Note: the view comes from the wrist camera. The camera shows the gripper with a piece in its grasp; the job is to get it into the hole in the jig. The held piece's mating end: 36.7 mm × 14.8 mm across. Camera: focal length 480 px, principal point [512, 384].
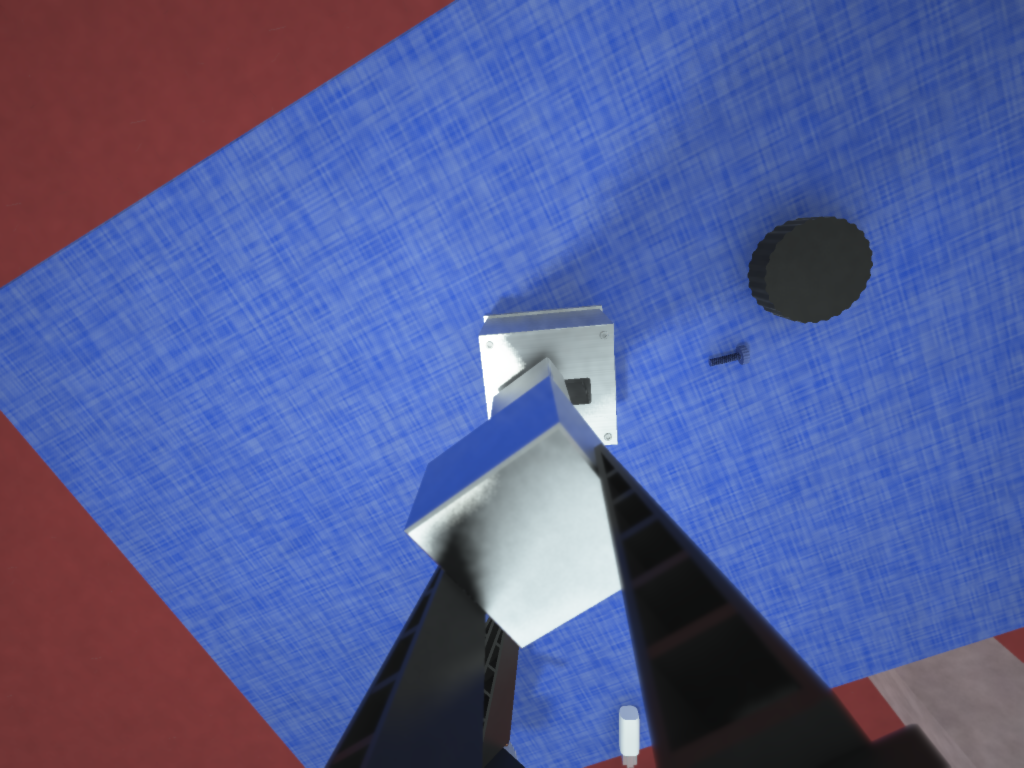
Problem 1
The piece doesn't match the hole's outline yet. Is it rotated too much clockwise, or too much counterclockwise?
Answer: It's rotated too much counterclockwise.
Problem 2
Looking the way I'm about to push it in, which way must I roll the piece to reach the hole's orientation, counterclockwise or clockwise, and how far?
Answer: Clockwise, 33°.
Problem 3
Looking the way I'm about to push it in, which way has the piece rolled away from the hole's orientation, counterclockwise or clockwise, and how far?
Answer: Counterclockwise, 33°.
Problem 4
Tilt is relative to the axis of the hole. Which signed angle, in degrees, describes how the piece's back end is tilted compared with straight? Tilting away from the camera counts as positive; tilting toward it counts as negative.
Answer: +2°
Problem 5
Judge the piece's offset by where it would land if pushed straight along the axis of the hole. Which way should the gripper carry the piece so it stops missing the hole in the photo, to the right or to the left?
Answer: It should carry it to the right.
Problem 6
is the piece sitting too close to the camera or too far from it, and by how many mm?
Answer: too close to the camera, 8 mm
